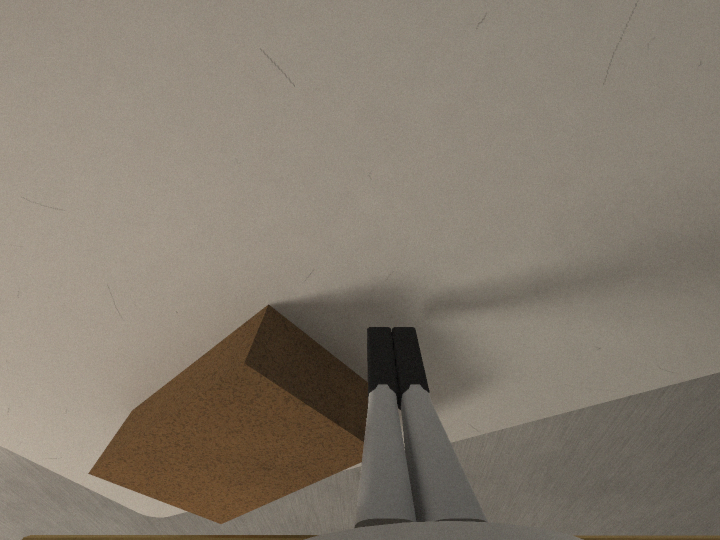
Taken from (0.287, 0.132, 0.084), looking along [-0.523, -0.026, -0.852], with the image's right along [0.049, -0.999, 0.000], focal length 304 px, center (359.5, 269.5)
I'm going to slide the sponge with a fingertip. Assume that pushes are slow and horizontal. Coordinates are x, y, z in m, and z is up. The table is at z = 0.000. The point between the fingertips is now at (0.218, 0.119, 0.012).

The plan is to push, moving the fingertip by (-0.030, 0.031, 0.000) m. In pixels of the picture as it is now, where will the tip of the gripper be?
(298, 392)

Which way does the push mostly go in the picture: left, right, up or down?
left

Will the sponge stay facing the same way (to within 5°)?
Yes.

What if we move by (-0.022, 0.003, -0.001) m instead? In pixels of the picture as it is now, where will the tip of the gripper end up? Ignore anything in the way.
(375, 377)

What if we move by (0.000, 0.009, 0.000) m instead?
(363, 335)

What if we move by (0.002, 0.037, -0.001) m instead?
(273, 324)
